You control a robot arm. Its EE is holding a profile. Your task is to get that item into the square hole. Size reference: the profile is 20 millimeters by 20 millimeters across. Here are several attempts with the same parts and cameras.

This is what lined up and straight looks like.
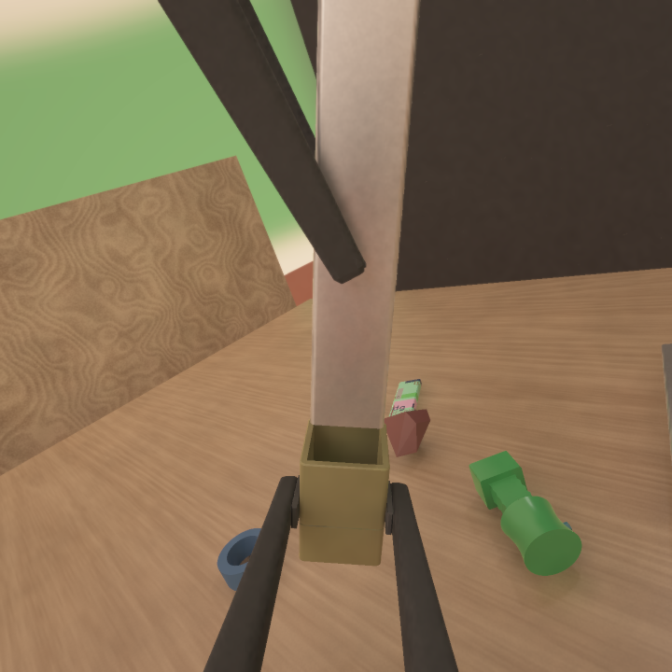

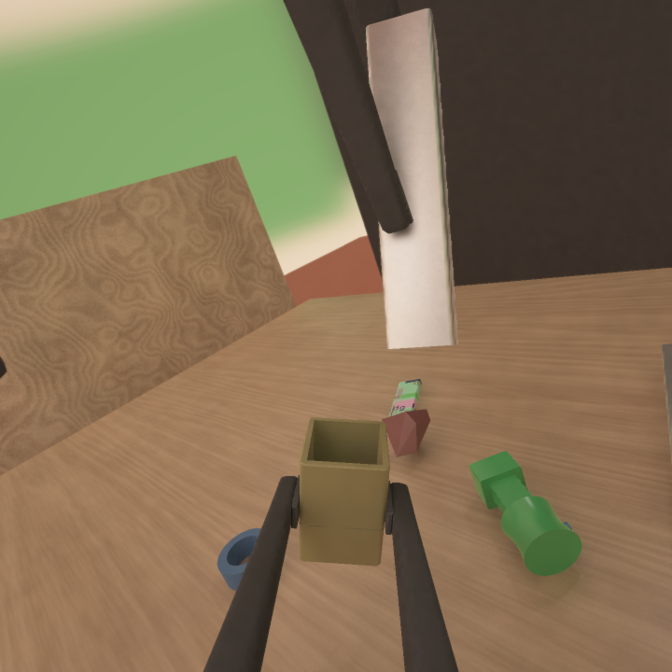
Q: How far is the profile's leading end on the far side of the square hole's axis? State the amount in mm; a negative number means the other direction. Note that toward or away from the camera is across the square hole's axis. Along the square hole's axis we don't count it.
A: +19.1
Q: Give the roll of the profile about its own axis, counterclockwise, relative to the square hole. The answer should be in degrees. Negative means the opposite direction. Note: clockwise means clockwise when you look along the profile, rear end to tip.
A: -14.6
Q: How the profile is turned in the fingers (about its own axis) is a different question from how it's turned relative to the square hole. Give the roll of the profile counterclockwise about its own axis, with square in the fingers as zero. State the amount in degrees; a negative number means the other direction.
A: +12.9
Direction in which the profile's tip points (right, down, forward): [0.06, 1.00, -0.02]
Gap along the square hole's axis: 24.8 mm

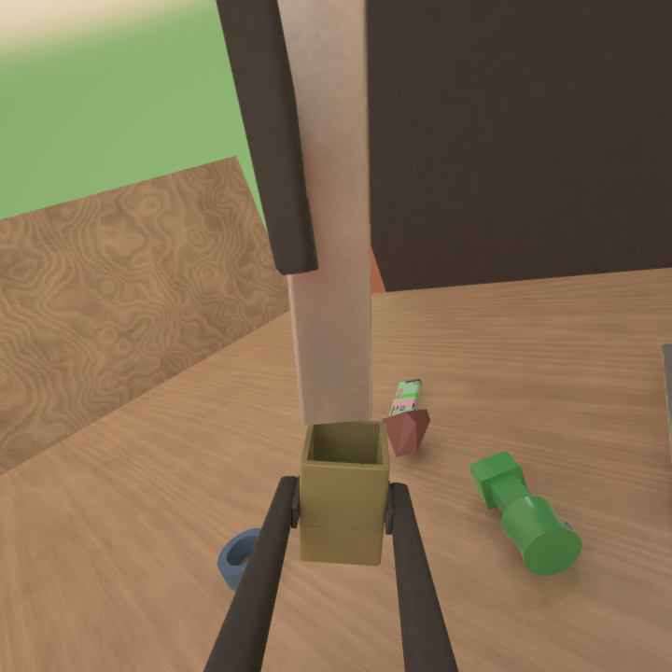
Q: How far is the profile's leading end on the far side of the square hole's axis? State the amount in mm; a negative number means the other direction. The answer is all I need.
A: +3.2
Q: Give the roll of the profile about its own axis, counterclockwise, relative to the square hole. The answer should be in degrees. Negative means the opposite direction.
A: +7.4
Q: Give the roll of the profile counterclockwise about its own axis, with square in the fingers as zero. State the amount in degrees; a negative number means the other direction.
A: +21.9
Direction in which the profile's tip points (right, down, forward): [0.04, 0.89, 0.45]
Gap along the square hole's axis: 11.1 mm

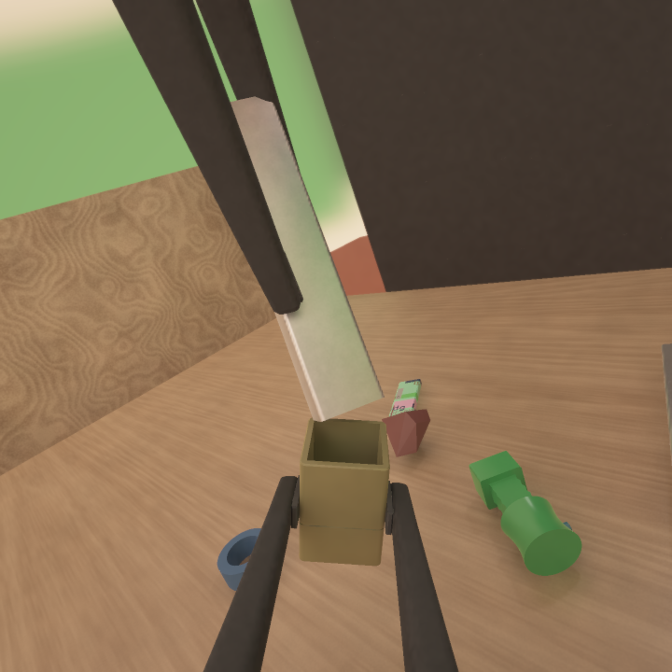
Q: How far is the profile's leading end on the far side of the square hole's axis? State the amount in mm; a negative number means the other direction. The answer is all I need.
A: +5.5
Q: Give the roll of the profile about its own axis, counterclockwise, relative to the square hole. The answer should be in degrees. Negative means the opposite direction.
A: +17.4
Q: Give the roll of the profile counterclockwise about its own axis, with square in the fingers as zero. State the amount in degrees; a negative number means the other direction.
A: +30.5
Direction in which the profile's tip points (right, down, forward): [0.35, 0.93, -0.08]
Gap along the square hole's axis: 7.7 mm

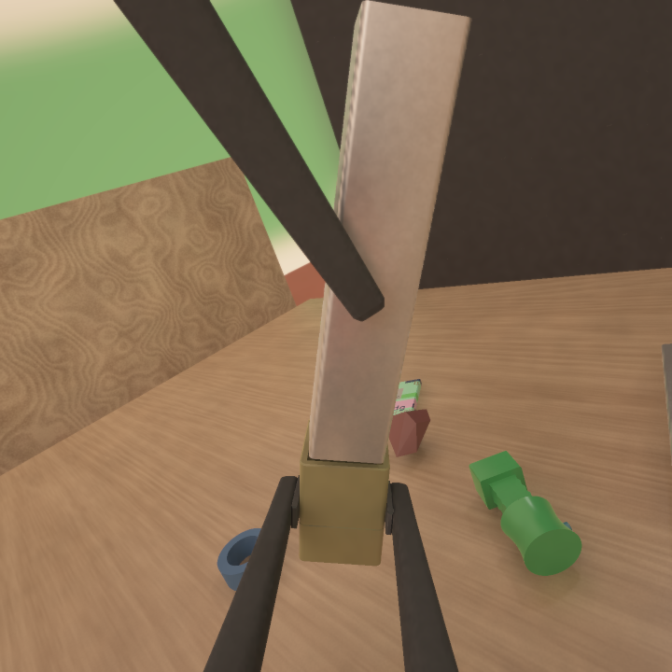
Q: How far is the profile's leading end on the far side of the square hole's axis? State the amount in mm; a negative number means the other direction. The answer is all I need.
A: -6.6
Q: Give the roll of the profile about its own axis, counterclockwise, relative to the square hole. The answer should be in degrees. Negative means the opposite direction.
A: +5.5
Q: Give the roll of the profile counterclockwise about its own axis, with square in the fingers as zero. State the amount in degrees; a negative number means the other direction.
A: +0.3
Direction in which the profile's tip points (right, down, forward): [-0.12, 0.91, 0.39]
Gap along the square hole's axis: 5.3 mm

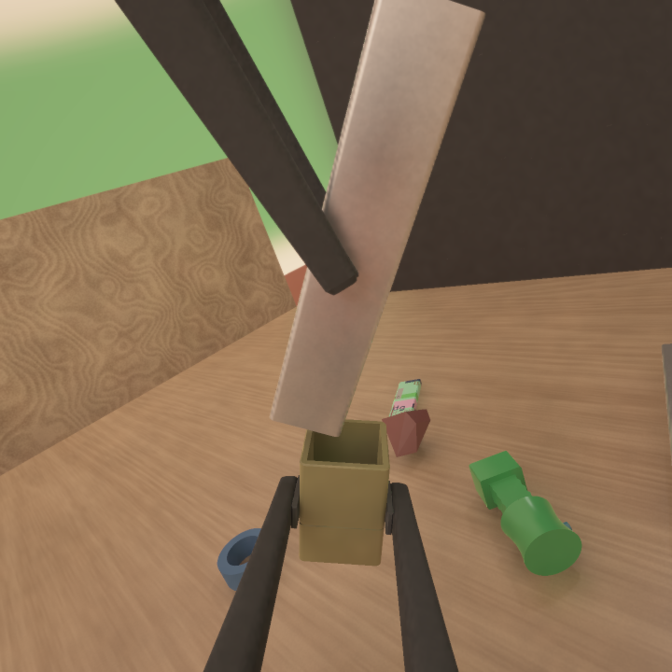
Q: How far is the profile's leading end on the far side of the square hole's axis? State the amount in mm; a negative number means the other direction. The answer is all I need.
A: +0.2
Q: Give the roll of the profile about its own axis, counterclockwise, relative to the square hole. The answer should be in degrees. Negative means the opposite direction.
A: 0.0
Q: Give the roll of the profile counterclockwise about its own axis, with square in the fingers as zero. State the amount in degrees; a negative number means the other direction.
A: +0.8
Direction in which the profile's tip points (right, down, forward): [-0.27, 0.86, 0.43]
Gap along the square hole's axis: 10.8 mm

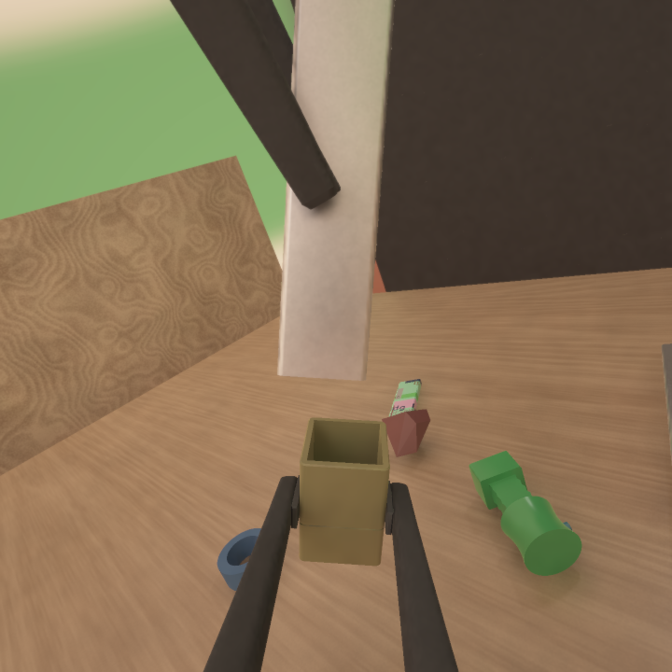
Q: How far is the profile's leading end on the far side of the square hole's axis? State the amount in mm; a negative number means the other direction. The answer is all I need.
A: -15.0
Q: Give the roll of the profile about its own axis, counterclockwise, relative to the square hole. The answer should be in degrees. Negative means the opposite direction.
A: +3.0
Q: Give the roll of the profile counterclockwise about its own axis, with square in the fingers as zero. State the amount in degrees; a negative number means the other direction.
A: +5.4
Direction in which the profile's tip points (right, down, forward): [-0.07, 0.99, 0.13]
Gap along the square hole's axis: 30.3 mm

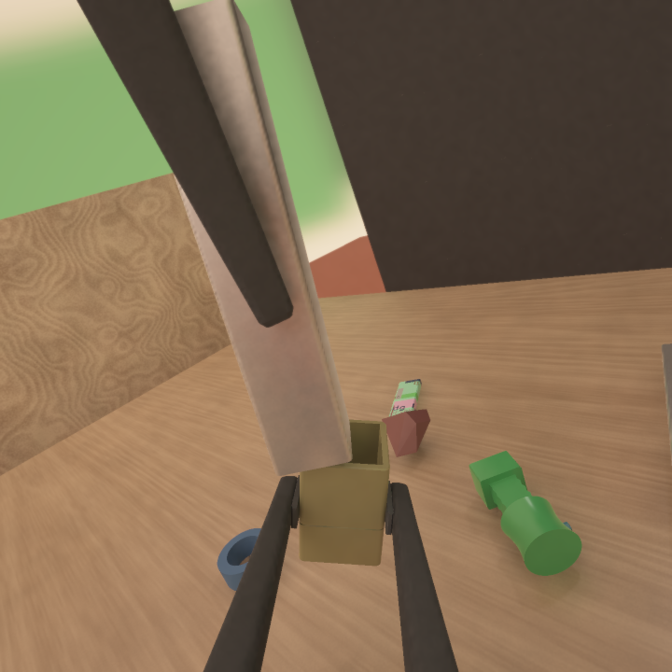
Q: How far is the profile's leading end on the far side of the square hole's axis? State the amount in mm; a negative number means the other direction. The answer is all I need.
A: -11.1
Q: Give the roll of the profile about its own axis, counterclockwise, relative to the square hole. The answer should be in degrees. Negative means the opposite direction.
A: +3.9
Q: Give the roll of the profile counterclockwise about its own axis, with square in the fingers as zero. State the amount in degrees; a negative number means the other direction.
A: -13.3
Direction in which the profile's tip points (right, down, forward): [0.22, 0.91, 0.36]
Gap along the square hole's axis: 5.5 mm
